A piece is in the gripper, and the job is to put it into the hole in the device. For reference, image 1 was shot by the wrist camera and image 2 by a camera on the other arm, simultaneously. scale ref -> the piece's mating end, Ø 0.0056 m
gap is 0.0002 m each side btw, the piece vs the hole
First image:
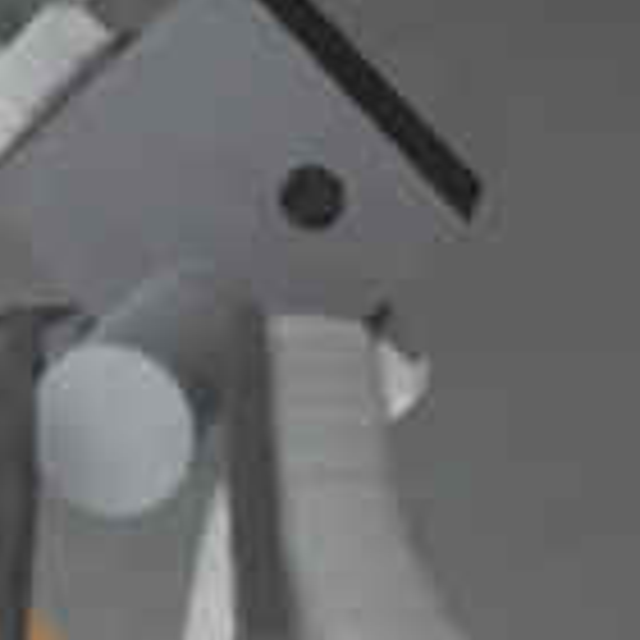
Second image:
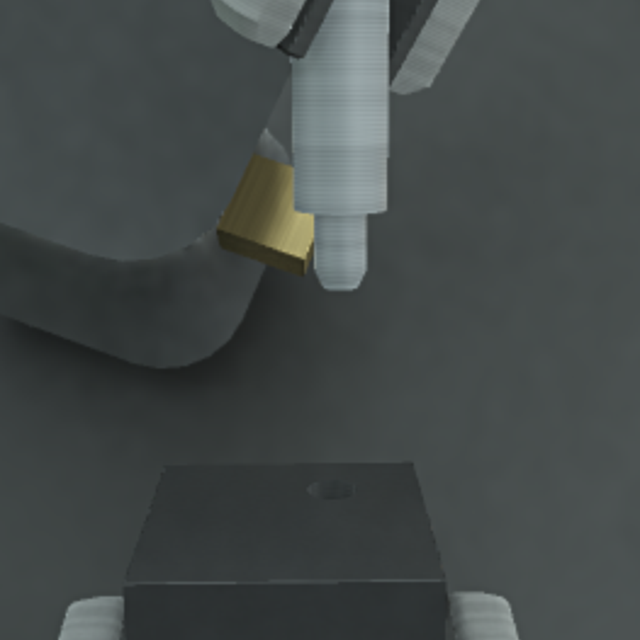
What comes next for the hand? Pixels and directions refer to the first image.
Shift the piece 2.9 mm to the right and 4.0 mm toward the top of the picture. Then guide it straight in.
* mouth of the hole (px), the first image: (312, 198)
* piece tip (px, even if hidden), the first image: (221, 307)
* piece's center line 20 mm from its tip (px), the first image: (159, 375)
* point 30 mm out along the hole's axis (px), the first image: (248, 267)
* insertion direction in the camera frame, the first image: [0.22, 0.00, 0.97]
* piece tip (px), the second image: (340, 286)
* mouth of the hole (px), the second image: (332, 489)
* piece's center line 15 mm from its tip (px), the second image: (340, 147)
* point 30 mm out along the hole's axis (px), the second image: (331, 241)
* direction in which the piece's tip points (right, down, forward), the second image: [0.01, 0.97, 0.25]
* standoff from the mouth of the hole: 25.8 mm
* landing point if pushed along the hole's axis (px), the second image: (340, 505)
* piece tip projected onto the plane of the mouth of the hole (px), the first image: (280, 242)

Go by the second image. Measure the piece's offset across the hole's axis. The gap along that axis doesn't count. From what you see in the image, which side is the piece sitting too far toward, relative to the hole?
The right

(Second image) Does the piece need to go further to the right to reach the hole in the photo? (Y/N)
N
